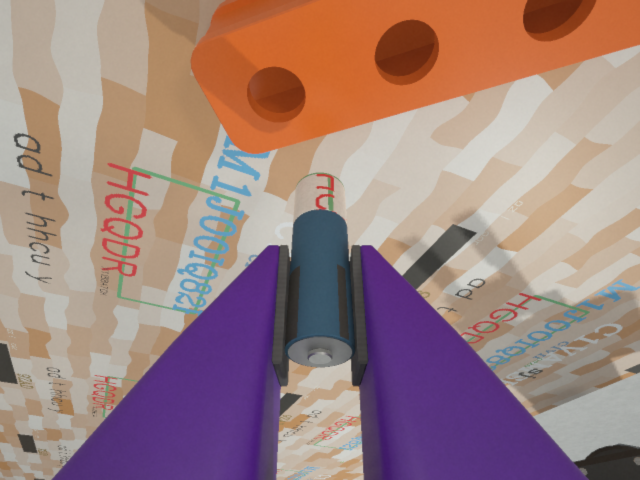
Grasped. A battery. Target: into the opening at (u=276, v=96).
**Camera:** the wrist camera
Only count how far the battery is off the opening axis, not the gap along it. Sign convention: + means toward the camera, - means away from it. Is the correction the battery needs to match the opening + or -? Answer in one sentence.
The correction is +.
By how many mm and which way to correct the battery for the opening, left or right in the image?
14 mm left
